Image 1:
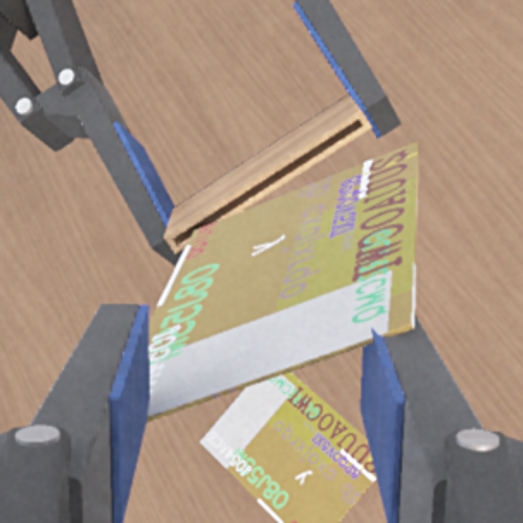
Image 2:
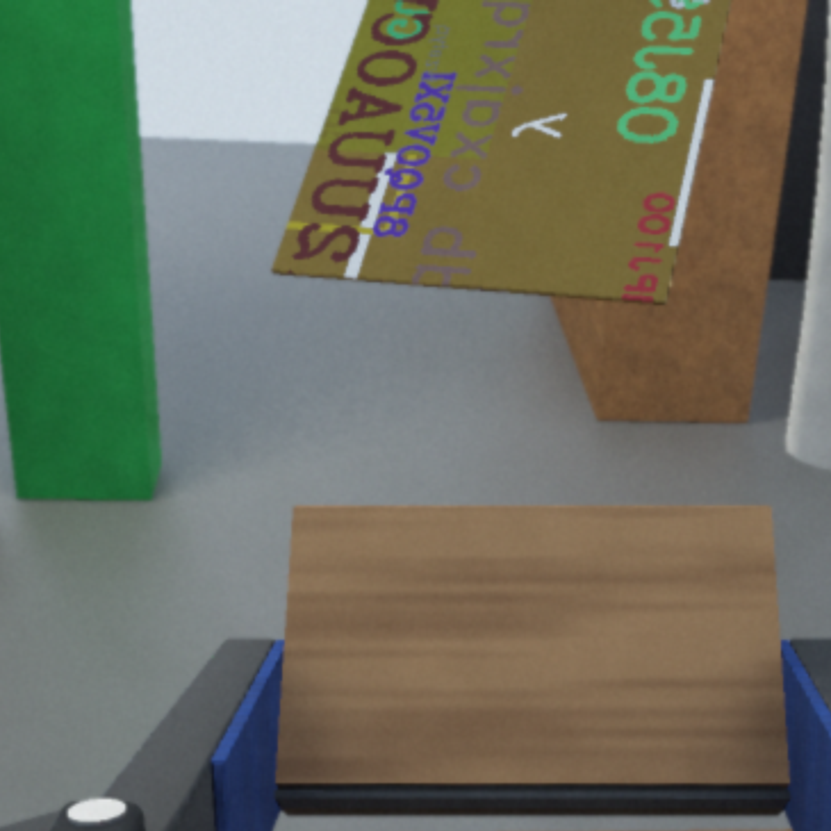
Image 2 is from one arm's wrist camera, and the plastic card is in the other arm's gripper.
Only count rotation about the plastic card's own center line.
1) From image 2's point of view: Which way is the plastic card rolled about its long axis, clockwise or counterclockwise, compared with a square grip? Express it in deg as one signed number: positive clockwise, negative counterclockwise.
+26.4
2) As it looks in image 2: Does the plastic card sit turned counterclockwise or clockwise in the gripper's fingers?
clockwise
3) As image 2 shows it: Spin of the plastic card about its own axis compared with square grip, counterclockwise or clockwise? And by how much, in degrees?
clockwise, 26.4 degrees
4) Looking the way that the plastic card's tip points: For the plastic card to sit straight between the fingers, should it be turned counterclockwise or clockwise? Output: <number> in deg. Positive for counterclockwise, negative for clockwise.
-26.4
